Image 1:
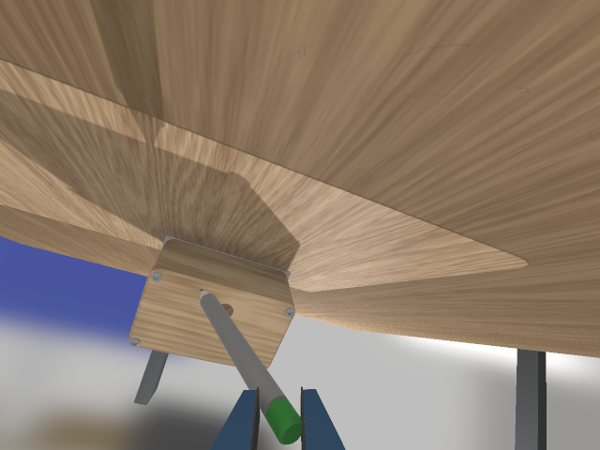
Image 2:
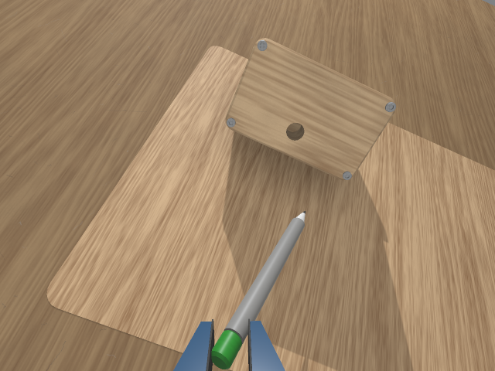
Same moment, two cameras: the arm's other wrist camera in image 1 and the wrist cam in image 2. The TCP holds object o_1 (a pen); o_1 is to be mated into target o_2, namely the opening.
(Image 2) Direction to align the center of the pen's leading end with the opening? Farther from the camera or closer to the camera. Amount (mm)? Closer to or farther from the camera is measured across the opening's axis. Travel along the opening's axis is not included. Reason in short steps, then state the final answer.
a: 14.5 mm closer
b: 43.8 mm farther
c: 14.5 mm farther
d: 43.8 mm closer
Image 2: leading end at [304, 211], opening at [295, 131]
Image 1: leading end at [201, 289], opening at [224, 311]
Let g be the gap along the axis, d the offset away from image 2's camera, and s the offset to the right in image 2
s ≈ -4.7 mm
In image 2 it looks 50.8 mm out along the axis: 0.2 g + 0.98 d + 0.06 s = 50.8
In image 1 it looks -11.0 mm out along the axis: 0.57 g - 0.75 d + 0.33 s = -11.0
Solving: g = 41.0 mm, d = 43.8 mm
=> d
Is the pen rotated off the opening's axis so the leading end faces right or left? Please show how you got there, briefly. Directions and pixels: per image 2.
Leading end at [304, 211]
50 mm back along its center line: [276, 260]
If it were straight, that would be at [313, 259]
The difference has a component of 36.9 px left
At about 2.04 px/mm, that's 36.9 / 2.04 = 18.1 mm
Its back end leans asin(18.1 / 50) = 21° that way, so its leading end points right
=> right
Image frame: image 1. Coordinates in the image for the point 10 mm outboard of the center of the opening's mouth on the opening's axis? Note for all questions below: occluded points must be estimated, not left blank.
[223, 319]
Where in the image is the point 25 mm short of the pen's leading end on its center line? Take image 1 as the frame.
[213, 309]
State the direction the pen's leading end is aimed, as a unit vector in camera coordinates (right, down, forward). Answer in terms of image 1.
[-0.50, -0.22, 0.84]
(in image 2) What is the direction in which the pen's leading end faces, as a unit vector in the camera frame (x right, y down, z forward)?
[0.45, -0.42, 0.79]
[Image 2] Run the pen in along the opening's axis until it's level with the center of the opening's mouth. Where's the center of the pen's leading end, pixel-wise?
[300, 187]
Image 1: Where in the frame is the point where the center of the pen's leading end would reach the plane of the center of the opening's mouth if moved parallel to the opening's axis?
[208, 256]
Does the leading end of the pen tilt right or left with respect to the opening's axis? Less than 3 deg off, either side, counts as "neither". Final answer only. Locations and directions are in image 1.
left
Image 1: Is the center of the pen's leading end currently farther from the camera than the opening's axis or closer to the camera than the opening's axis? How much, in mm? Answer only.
41.3 mm closer
